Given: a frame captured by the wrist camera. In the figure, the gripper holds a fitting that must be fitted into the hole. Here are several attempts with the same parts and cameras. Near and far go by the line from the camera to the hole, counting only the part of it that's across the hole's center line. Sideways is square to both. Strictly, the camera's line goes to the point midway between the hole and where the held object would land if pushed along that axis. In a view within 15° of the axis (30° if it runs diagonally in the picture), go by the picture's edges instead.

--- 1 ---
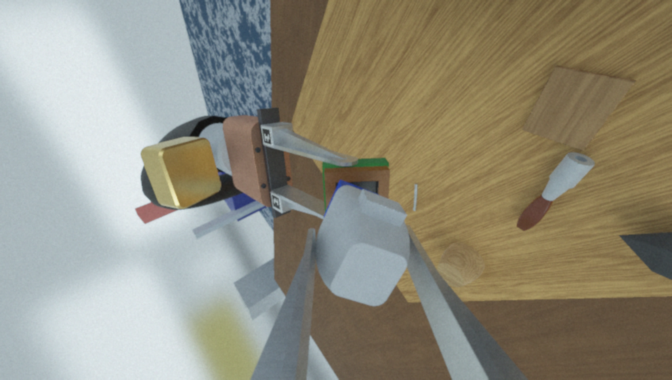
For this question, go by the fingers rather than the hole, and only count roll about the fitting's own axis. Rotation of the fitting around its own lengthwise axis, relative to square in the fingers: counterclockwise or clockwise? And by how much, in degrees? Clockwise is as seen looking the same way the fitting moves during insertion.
25° clockwise

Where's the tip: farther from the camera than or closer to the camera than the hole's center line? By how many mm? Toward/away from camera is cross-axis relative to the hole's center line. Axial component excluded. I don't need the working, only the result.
5 mm closer

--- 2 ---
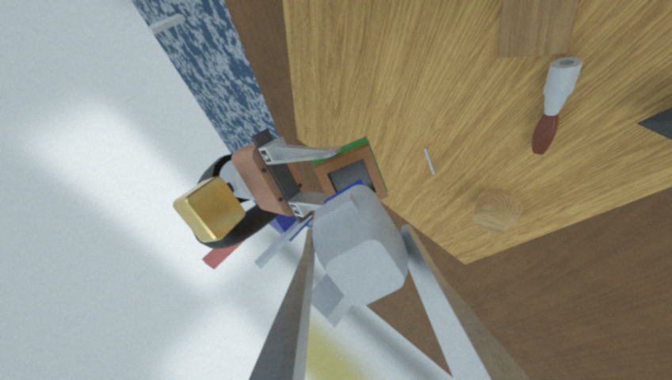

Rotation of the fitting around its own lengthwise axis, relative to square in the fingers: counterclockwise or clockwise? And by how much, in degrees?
31° counterclockwise

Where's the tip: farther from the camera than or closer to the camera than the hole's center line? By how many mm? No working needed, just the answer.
2 mm farther

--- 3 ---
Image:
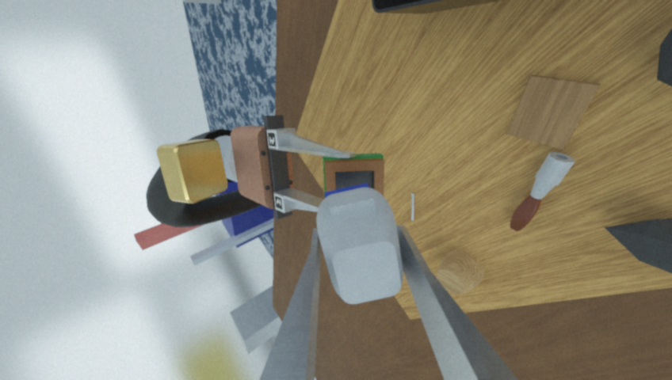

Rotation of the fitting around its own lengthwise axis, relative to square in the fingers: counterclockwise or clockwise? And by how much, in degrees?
10° counterclockwise

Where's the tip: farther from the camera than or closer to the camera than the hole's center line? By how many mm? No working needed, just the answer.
0 mm

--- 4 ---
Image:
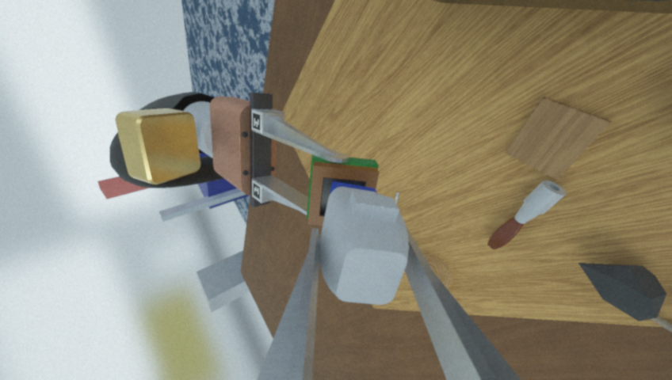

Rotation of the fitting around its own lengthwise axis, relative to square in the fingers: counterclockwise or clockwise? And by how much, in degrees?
14° clockwise

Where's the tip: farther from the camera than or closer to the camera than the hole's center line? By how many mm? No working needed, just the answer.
2 mm closer

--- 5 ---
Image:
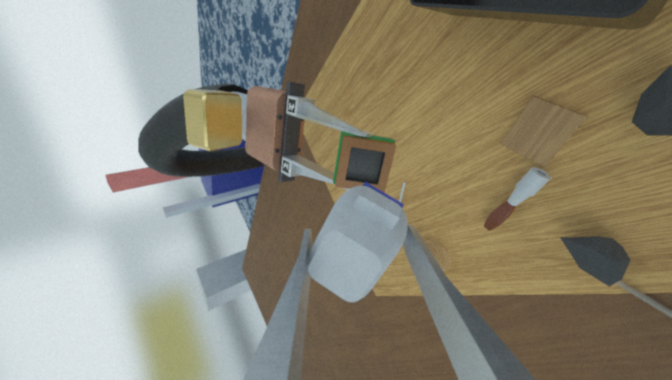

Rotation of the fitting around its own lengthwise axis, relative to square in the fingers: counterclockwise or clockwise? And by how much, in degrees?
29° clockwise

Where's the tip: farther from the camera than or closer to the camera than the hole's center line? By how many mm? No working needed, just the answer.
8 mm farther

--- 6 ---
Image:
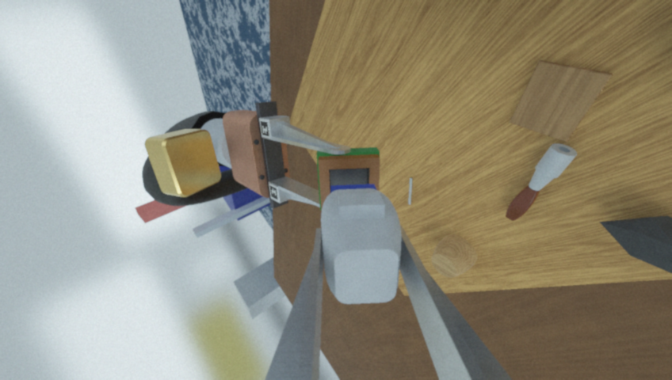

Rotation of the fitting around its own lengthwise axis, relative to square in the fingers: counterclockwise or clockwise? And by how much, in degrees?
0°

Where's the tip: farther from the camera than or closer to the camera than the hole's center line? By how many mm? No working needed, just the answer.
0 mm
